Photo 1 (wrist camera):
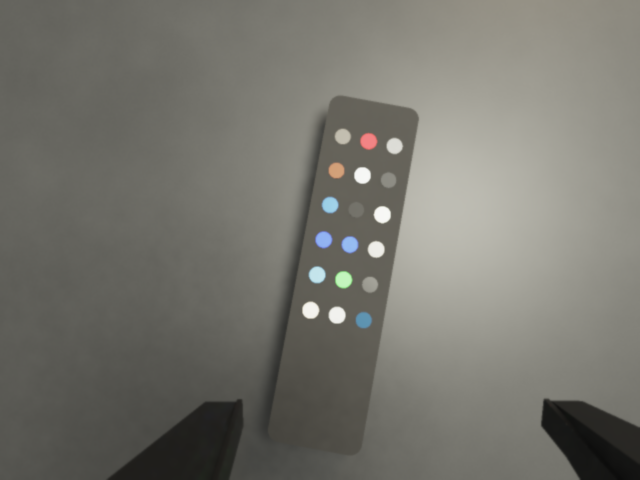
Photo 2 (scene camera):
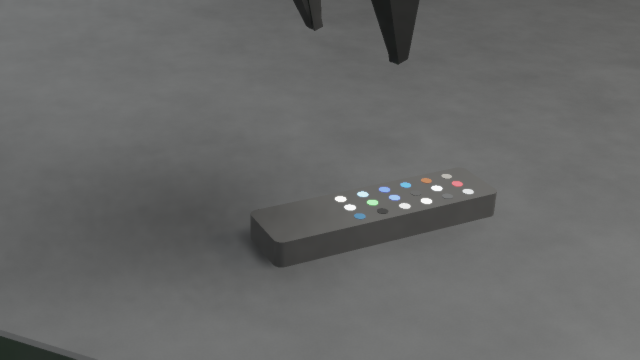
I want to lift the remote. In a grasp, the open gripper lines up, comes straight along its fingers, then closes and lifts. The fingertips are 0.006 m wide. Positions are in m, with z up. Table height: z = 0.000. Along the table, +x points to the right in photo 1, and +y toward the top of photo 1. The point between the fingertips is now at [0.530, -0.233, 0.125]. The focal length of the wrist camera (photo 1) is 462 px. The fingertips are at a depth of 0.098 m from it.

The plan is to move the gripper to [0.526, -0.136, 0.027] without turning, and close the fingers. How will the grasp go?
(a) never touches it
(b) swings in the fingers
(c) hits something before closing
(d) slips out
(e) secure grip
a

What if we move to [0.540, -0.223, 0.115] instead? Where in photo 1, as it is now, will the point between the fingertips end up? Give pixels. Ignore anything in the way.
[427, 356]
